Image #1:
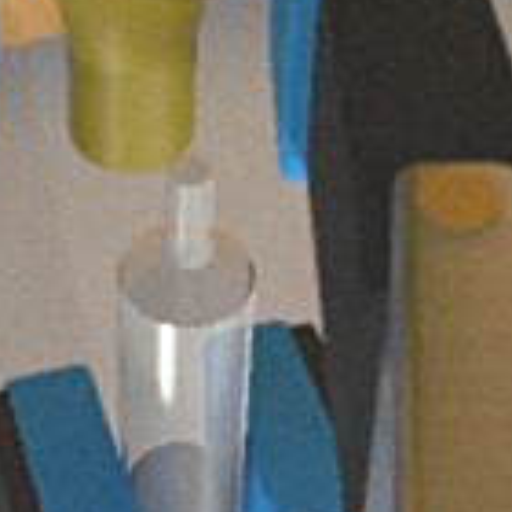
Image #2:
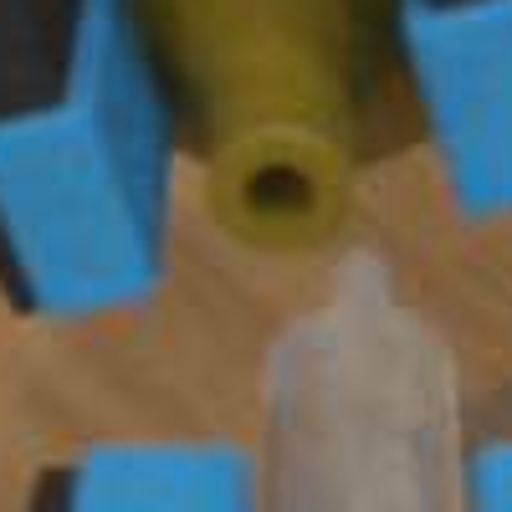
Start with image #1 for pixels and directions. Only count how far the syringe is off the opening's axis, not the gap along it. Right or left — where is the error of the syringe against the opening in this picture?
Right
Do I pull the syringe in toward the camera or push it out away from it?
Pull it in toward the camera, 2.9 mm.
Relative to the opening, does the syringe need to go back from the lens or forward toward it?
Forward toward the lens, 2.9 mm.
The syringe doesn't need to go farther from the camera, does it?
No, it doesn't.
